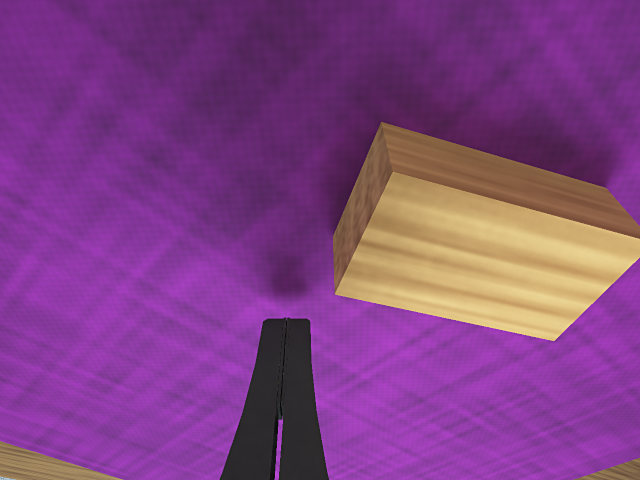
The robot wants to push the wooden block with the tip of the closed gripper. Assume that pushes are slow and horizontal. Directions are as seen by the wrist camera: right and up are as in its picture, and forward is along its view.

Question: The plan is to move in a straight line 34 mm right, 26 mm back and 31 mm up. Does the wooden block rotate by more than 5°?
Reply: Yes
